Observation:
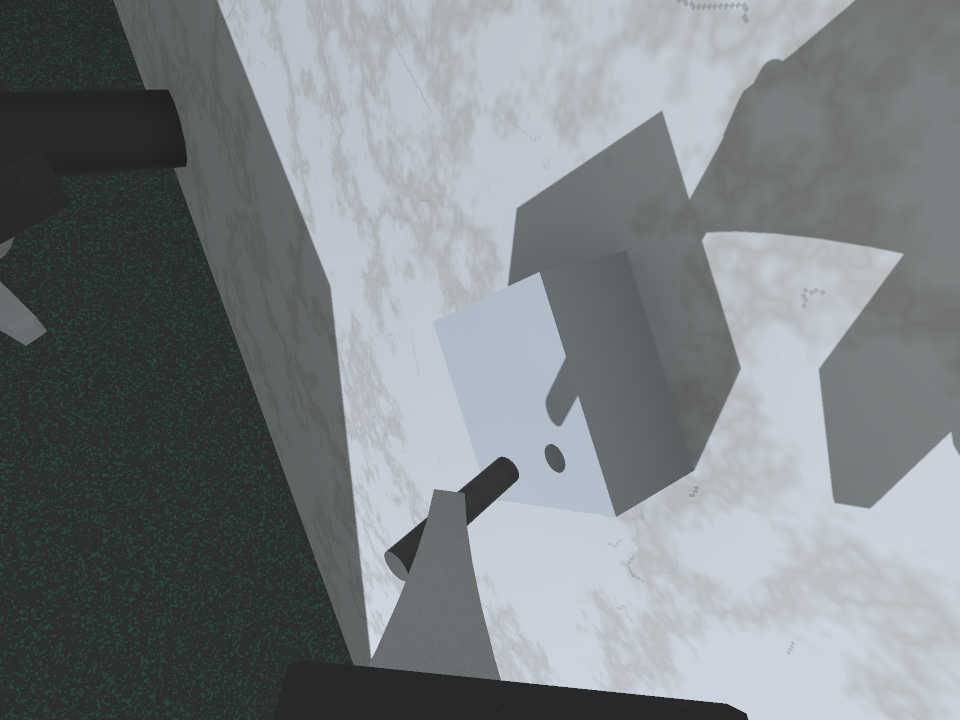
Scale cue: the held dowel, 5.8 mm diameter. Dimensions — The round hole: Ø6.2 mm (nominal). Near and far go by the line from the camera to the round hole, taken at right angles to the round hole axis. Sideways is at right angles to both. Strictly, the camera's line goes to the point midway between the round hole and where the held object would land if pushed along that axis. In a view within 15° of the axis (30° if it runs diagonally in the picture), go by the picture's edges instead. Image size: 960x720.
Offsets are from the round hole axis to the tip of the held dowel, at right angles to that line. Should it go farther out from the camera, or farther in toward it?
Farther in toward the camera, 2.0 mm.

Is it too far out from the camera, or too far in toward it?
Too far out from the camera, 2.0 mm.

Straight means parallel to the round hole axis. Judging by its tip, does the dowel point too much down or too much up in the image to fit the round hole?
up

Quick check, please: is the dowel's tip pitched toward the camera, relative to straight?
No

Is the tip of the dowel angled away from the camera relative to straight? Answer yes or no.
yes
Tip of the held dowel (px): (507, 469)
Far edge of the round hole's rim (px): (547, 461)
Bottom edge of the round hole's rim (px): (561, 472)
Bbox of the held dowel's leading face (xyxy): [496, 456, 519, 481]
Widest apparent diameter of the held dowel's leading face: 30 px
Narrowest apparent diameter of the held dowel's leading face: 17 px
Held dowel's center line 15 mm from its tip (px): (456, 513)
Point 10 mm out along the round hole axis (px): (516, 476)
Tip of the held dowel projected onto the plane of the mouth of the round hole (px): (545, 451)
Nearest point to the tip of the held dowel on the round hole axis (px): (516, 476)
